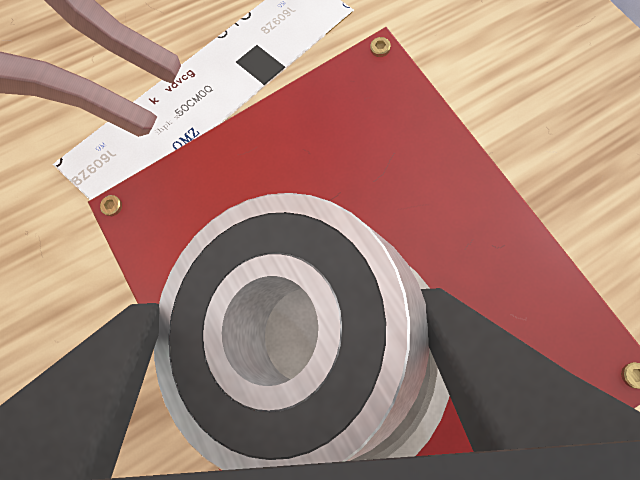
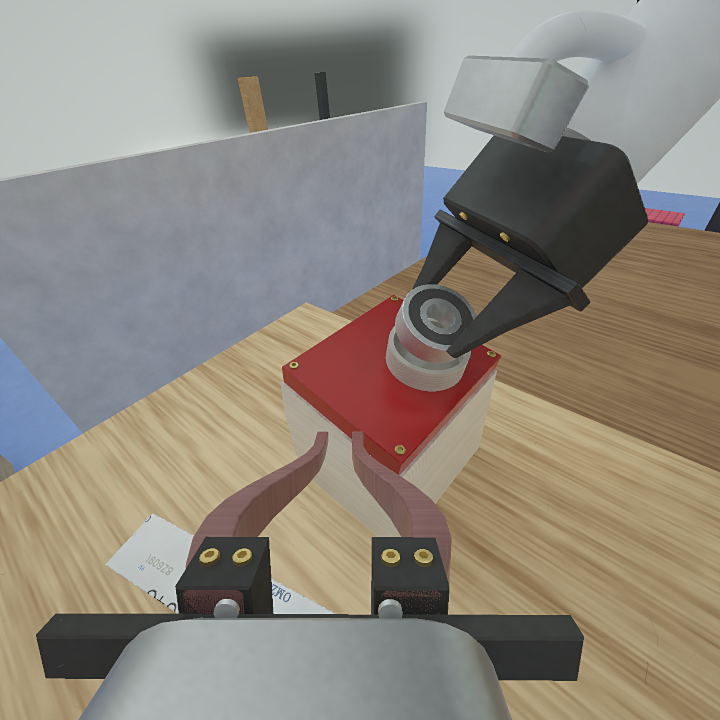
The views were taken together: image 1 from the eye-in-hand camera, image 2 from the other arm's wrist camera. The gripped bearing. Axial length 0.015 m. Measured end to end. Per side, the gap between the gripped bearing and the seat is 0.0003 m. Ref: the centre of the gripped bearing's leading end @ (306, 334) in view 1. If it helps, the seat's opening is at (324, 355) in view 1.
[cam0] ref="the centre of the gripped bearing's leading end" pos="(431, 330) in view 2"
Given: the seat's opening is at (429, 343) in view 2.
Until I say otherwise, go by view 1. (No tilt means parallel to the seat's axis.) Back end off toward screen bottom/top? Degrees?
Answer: Toward screen bottom, 3°
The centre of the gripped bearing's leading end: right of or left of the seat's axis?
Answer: Left
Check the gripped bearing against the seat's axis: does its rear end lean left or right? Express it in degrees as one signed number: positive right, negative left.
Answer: -17
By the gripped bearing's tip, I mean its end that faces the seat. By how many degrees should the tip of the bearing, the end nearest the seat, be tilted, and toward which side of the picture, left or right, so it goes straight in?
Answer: 17° to the left
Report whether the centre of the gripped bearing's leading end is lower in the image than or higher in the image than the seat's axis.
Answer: Higher
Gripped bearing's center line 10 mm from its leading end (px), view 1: (282, 331)
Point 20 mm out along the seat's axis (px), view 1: (314, 347)
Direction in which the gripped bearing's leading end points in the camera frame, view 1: [0.38, 0.21, 0.90]
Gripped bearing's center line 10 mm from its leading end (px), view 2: (437, 320)
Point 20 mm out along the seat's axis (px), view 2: (436, 318)
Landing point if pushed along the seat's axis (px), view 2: (426, 346)
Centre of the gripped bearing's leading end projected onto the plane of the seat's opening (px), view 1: (314, 341)
